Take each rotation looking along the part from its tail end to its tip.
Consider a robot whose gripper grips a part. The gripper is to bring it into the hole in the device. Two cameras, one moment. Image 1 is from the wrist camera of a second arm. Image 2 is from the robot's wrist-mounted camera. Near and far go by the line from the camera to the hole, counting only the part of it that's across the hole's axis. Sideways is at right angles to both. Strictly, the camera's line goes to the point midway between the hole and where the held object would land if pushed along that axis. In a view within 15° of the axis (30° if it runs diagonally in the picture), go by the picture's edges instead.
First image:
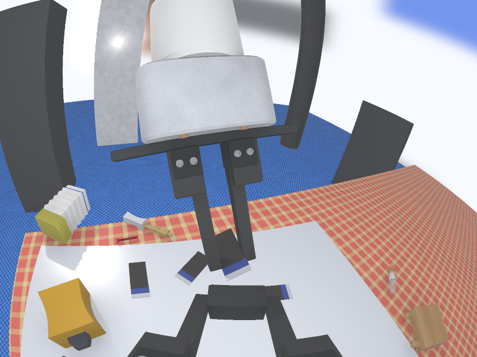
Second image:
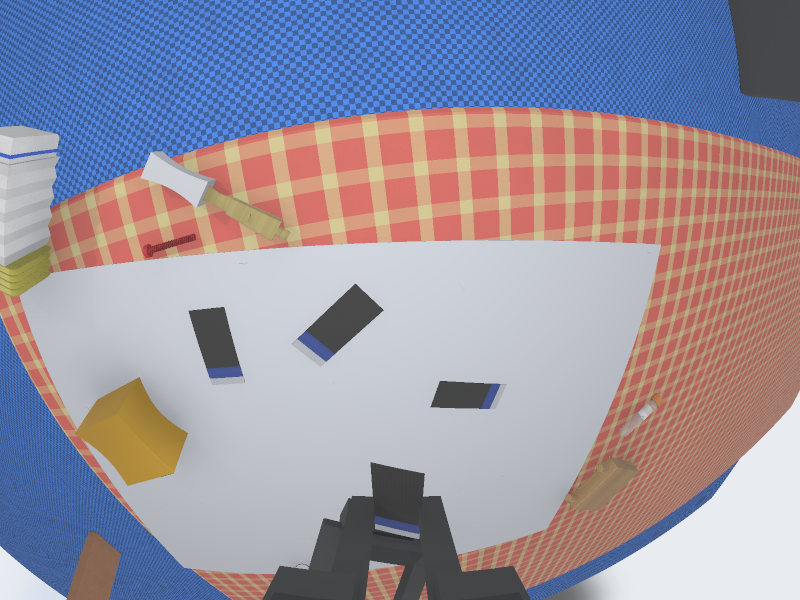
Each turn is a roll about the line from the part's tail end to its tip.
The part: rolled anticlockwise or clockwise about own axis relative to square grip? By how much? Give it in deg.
Clockwise, 16.4°
